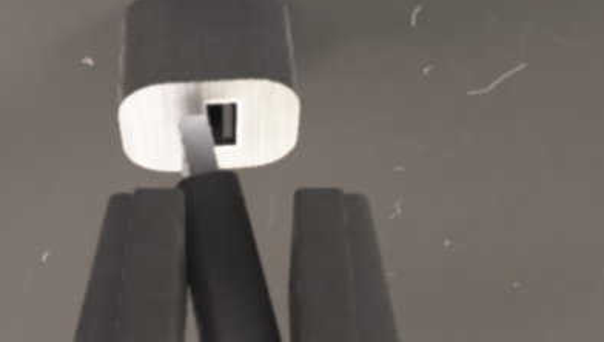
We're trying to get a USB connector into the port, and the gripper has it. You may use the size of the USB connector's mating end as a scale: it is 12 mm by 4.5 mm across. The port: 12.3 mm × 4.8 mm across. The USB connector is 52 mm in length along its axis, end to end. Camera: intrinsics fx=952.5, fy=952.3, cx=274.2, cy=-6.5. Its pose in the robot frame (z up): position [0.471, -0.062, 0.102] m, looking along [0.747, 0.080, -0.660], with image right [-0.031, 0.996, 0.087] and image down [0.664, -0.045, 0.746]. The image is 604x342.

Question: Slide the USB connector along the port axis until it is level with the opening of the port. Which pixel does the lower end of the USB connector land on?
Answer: [192, 126]

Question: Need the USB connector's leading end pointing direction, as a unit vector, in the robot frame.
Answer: [0.13, -0.14, -0.98]

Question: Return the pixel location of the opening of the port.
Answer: [222, 125]

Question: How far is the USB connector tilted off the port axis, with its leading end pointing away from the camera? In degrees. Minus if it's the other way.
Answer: 8

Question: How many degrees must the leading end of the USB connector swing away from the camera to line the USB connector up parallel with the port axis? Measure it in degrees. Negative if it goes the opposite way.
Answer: -8

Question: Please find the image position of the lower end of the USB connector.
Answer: [193, 141]

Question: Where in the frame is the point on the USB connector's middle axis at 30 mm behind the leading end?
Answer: [232, 313]

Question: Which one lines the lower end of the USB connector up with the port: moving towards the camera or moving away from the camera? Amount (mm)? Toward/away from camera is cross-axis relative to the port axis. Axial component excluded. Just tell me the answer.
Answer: 0 mm

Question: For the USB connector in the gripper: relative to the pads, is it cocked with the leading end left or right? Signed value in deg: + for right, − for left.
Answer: -12

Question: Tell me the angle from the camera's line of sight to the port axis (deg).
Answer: 56°

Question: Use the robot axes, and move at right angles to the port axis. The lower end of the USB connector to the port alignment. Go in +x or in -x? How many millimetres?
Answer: 0 mm

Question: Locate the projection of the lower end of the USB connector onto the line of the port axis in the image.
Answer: [223, 139]

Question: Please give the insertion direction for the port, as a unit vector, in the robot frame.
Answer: [0.00, 0.00, -1.00]

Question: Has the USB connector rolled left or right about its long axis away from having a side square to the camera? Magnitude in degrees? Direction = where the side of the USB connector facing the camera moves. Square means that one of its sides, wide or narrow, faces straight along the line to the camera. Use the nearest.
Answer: right, 6°
